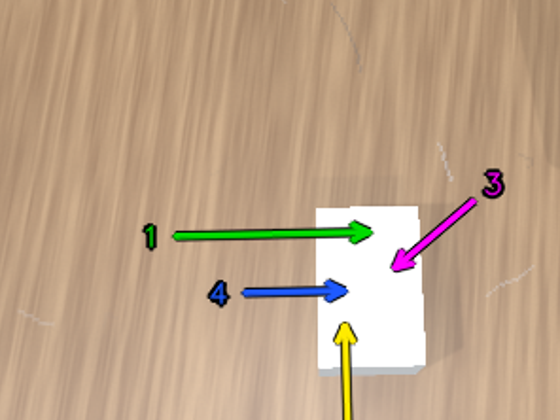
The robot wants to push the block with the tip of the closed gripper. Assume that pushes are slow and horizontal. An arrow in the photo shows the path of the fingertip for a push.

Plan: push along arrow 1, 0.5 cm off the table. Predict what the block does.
It slides, and turns clockwise by about 45° (seen from above).

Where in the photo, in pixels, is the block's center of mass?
(367, 293)

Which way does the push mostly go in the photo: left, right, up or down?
right

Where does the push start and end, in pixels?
From (176, 236) to (368, 232)
